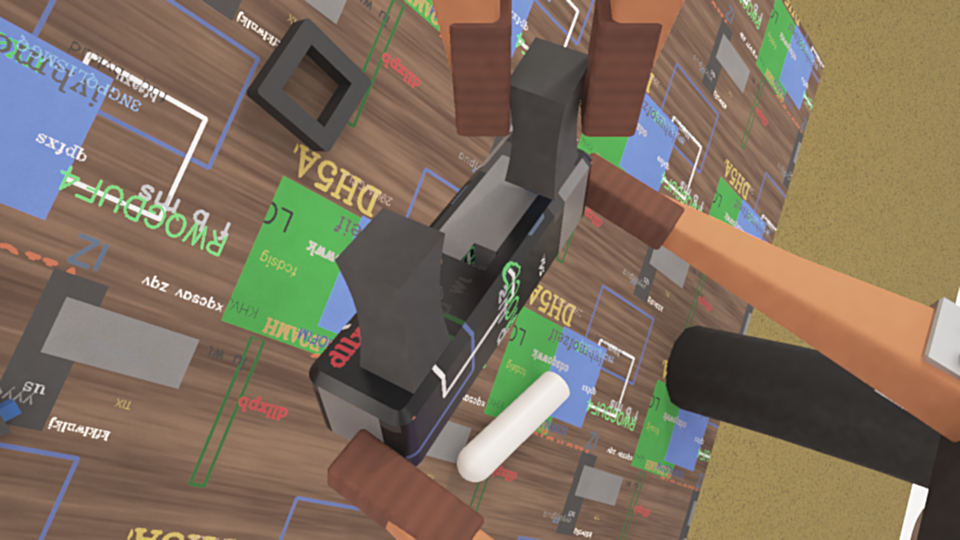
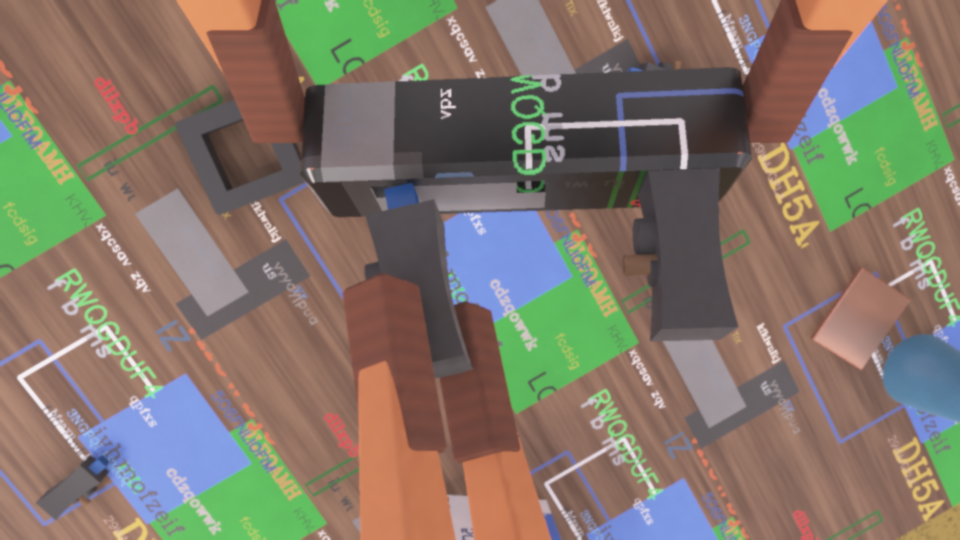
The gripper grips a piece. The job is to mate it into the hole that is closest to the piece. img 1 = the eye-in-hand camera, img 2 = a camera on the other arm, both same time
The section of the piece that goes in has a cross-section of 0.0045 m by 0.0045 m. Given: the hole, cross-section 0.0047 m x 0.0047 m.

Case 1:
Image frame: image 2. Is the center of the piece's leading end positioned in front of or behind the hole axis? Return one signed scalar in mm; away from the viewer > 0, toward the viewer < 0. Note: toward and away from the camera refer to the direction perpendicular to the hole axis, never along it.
-2
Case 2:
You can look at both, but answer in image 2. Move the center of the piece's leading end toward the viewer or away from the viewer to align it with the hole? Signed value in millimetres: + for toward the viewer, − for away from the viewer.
-2
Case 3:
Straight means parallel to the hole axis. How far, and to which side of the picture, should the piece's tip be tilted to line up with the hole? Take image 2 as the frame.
9.6° to the right
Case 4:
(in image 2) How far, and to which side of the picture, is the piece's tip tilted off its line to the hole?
9.6° to the left
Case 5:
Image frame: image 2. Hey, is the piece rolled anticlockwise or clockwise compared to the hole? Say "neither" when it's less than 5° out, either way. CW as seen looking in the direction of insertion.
neither
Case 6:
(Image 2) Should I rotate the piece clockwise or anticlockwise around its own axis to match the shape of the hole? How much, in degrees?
2.6° clockwise
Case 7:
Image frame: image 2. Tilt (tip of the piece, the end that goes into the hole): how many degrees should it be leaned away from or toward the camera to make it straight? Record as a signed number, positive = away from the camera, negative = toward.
-6.5°
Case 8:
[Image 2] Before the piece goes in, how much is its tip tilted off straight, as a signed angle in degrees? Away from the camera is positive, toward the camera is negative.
+6.5°
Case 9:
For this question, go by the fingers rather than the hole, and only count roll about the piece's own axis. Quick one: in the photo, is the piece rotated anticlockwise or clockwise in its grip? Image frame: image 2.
It's rotated clockwise in its grip.
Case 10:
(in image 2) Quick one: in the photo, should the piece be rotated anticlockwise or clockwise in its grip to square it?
It should be rotated anticlockwise in its grip.
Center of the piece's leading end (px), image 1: (540, 185)
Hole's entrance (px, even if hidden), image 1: (538, 177)
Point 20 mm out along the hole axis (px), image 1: (546, 88)
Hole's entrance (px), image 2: (388, 191)
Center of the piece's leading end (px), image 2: (401, 192)
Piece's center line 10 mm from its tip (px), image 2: (411, 249)
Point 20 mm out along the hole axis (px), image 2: (385, 314)
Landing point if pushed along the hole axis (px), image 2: (401, 187)
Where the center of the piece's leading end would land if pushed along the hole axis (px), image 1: (539, 187)
